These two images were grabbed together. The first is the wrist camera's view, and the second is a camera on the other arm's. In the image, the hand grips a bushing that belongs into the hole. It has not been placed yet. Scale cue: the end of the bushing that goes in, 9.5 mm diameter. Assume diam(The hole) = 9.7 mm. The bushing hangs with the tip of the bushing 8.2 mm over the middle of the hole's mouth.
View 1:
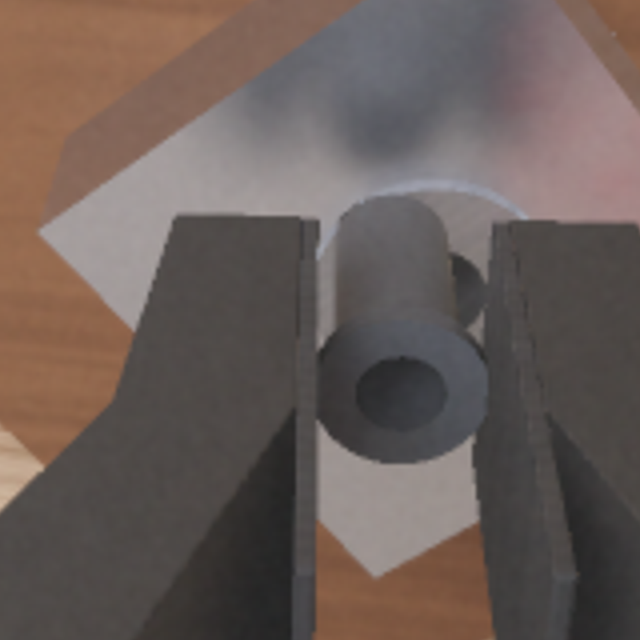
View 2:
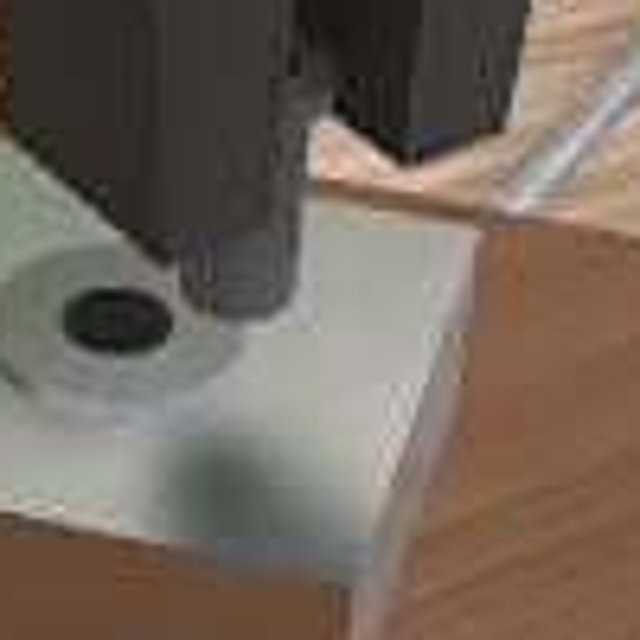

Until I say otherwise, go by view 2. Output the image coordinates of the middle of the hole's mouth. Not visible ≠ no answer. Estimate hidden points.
(116,321)
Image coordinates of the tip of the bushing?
(237,286)
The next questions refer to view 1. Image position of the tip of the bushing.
(391,244)
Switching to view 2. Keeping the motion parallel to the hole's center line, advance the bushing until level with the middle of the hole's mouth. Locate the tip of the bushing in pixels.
(231,365)
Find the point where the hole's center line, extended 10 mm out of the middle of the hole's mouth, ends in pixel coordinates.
(120,224)
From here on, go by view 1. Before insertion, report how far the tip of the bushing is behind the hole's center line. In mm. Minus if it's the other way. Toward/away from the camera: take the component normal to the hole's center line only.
-10.6
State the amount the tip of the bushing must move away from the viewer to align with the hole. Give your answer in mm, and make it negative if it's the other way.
10.6
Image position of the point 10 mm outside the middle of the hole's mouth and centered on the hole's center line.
(439,358)
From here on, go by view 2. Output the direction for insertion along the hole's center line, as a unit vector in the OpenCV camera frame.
[-0.01, 0.75, 0.66]
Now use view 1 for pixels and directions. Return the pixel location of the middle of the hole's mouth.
(432,295)
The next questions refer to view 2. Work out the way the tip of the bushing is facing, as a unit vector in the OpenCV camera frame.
[-0.01, 0.75, 0.66]
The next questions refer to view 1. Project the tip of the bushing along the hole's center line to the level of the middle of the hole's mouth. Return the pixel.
(387,196)
